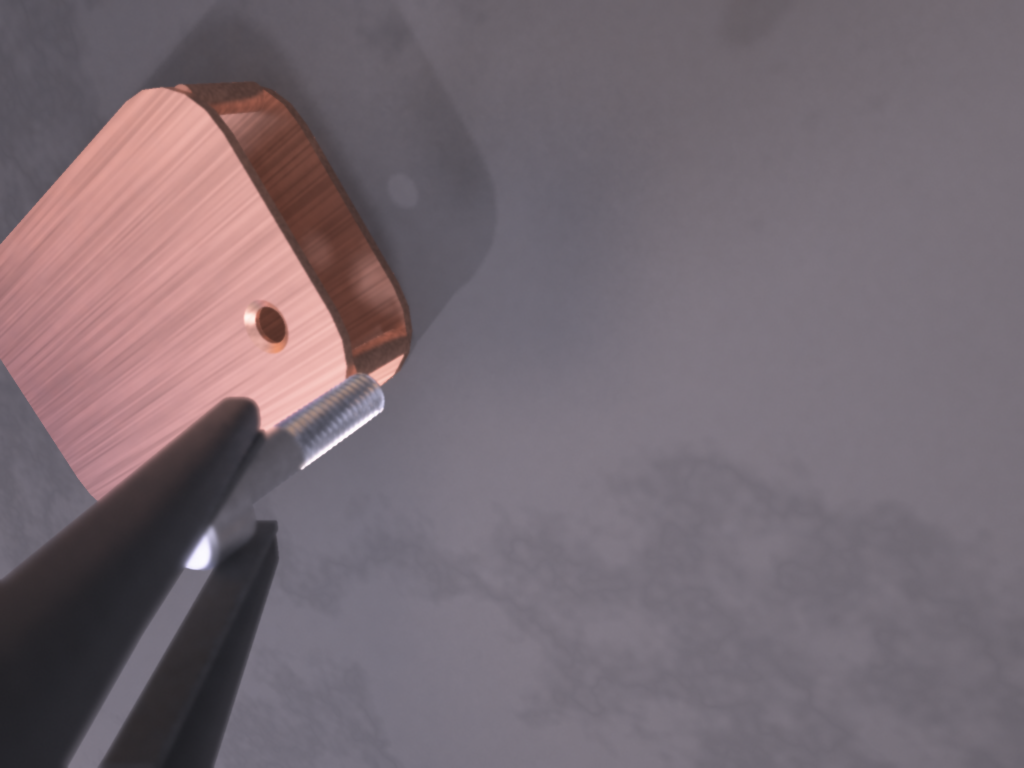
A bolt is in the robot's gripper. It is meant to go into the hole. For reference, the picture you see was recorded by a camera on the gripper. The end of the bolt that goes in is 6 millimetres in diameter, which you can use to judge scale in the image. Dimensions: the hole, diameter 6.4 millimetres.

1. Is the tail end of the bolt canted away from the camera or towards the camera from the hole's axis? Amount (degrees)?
6 degrees away
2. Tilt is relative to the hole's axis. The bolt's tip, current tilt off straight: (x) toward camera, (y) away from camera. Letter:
x
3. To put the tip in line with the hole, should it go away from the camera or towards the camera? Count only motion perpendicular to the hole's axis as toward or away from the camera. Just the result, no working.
away
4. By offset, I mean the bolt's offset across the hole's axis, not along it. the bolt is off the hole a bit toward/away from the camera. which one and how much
toward, 29.3 mm
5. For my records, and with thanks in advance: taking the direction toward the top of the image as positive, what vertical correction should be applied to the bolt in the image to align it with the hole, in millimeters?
+14.9 mm
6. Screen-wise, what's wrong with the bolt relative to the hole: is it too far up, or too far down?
It's too far down on the screen.
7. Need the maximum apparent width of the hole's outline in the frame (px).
40
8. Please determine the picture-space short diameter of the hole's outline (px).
28
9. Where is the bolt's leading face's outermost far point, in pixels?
(353, 398)
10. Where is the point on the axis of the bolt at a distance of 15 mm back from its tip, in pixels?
(284, 449)
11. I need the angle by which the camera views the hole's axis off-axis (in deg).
46
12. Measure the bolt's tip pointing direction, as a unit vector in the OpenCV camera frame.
[0.49, -0.42, 0.76]
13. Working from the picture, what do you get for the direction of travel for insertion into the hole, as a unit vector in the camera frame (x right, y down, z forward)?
[0.43, -0.35, 0.83]
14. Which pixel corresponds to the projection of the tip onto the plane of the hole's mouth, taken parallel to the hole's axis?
(438, 349)
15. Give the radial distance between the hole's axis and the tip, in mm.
32.9
